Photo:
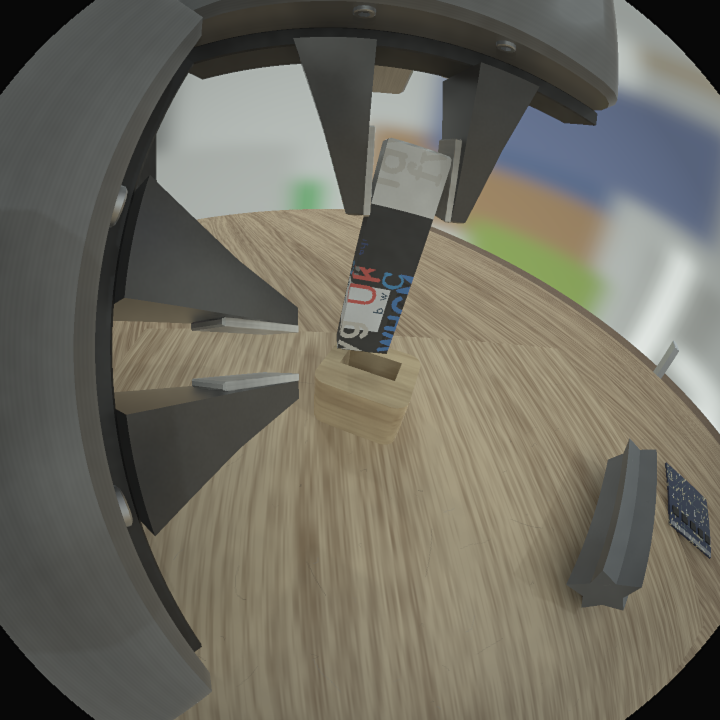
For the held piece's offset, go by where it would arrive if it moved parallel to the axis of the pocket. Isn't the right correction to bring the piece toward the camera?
No

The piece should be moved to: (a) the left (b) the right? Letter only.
b

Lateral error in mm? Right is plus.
-5.5 mm

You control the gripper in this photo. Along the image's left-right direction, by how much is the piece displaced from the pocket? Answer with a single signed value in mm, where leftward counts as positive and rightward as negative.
+5.5 mm

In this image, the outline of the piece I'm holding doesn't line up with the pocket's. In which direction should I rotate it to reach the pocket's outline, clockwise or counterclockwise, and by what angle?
Clockwise, 26°.

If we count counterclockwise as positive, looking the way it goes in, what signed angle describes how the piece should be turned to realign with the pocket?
-26°

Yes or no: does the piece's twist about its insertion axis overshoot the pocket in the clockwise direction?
No

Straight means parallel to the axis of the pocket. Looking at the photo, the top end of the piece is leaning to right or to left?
right
